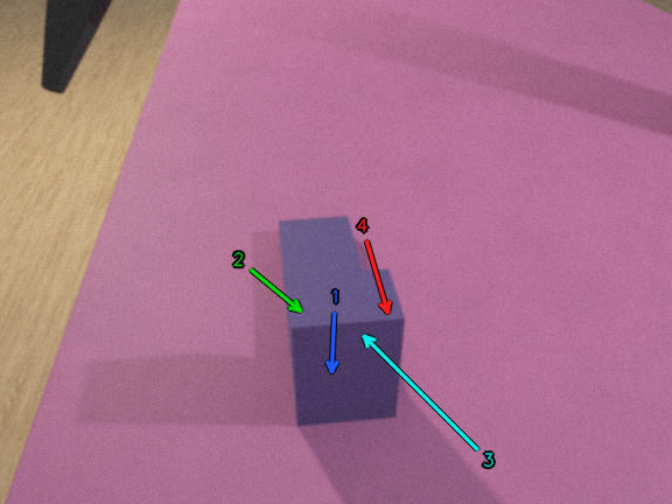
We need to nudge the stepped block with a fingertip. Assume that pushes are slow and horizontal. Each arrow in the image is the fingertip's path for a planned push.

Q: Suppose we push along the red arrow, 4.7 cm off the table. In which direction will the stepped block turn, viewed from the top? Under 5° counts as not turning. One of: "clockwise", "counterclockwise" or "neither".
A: clockwise
